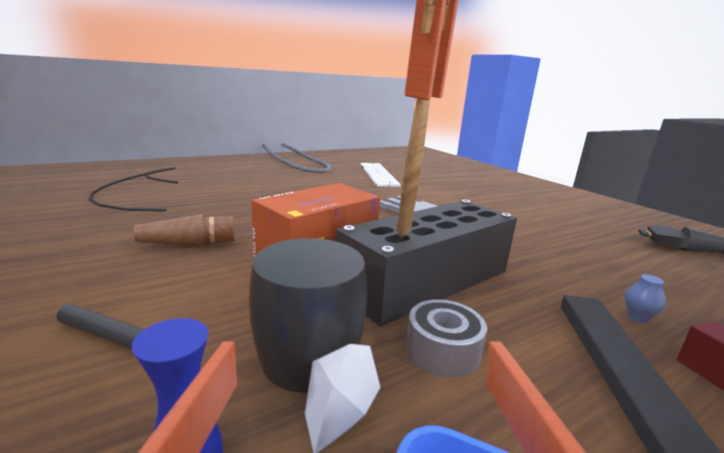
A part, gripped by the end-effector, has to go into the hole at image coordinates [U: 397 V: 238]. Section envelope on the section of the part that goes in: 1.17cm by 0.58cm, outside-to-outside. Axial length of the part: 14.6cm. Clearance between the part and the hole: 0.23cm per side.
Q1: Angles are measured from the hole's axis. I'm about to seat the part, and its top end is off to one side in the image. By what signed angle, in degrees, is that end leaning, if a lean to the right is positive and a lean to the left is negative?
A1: 2°
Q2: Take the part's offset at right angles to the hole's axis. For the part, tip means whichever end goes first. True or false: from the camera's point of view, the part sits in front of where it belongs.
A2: False
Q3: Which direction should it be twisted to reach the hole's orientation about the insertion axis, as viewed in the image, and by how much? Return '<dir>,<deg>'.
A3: clockwise,15
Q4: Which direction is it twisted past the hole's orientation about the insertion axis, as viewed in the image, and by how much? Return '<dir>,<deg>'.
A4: counterclockwise,15
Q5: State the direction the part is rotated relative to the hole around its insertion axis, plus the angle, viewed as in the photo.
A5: counterclockwise, 15°
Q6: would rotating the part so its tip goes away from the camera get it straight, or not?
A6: no
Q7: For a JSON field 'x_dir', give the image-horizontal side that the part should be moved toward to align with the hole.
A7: left
